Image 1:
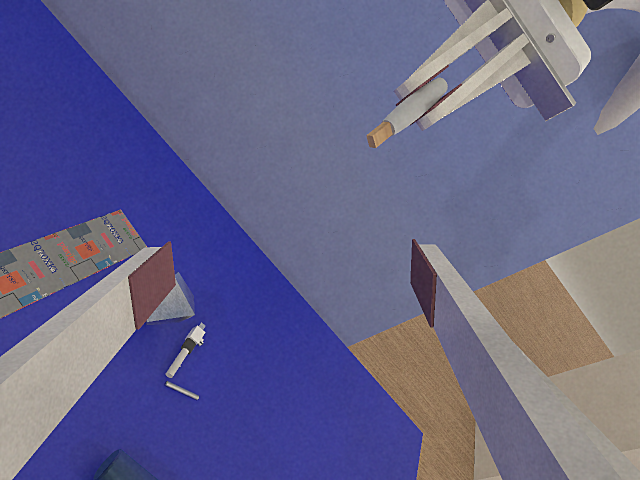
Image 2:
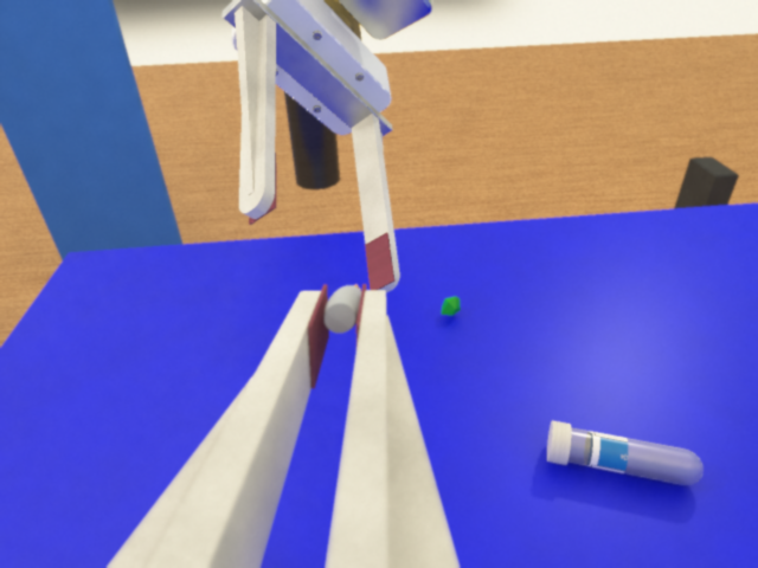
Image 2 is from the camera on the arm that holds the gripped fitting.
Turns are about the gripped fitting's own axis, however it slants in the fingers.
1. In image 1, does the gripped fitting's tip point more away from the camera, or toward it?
toward
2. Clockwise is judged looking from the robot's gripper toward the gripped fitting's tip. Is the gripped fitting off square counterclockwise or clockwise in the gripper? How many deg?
counterclockwise, 31.5°
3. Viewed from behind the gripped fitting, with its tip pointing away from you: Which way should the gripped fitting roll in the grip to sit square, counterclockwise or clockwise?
clockwise
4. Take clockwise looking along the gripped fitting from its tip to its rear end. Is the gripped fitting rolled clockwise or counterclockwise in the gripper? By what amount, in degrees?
clockwise, 31.5°
